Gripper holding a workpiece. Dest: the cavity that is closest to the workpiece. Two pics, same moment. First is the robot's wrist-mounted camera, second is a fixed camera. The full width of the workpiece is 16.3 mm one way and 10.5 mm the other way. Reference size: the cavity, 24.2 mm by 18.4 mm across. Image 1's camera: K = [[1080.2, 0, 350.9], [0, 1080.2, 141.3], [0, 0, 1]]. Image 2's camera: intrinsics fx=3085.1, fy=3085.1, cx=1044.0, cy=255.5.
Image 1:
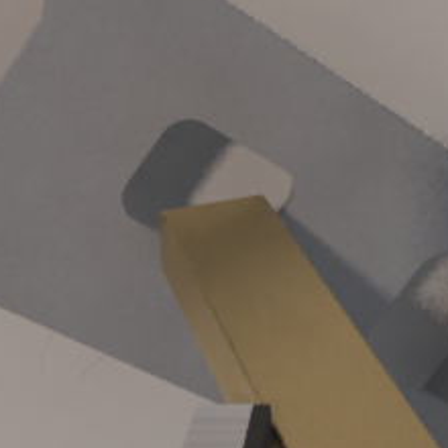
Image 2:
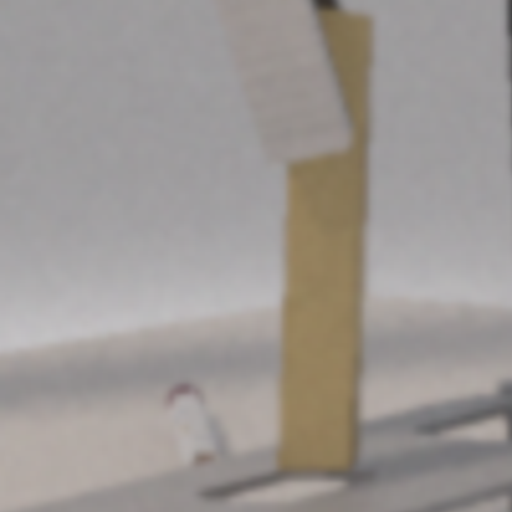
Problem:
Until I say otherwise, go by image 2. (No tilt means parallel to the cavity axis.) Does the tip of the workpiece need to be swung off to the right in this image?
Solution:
Yes.
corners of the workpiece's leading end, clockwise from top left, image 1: (161, 211), (261, 195), (260, 248), (163, 266)
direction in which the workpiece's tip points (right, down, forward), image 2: [-0.04, 1.00, 0.02]
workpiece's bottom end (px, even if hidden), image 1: (212, 230)

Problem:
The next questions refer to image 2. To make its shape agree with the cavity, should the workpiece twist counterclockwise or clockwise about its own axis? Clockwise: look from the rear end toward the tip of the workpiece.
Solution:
clockwise

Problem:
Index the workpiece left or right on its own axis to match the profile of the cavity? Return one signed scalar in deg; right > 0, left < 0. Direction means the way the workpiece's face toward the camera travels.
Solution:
-36.9

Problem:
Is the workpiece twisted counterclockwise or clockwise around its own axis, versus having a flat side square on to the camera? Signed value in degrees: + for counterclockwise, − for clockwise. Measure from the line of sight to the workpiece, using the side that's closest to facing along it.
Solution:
-5.3
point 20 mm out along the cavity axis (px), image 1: (240, 256)
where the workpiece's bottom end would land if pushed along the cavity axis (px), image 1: (208, 223)
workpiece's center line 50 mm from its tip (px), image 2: (330, 129)
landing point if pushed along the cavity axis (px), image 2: (320, 482)
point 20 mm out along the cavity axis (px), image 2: (278, 351)
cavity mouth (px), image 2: (287, 484)
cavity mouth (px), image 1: (210, 195)
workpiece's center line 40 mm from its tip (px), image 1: (309, 396)
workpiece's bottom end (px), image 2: (318, 465)

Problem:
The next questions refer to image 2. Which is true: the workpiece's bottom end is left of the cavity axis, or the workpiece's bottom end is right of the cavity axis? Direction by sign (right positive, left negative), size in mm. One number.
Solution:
4.7

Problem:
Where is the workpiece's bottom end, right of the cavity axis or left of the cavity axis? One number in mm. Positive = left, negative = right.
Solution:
-4.7

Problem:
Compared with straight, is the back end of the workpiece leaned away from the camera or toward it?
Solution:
Away from the camera

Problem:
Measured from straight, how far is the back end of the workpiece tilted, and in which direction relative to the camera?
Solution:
4.7°, away from the camera

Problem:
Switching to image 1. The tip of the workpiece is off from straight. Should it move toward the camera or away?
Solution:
away

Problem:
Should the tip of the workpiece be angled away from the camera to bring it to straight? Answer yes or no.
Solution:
yes
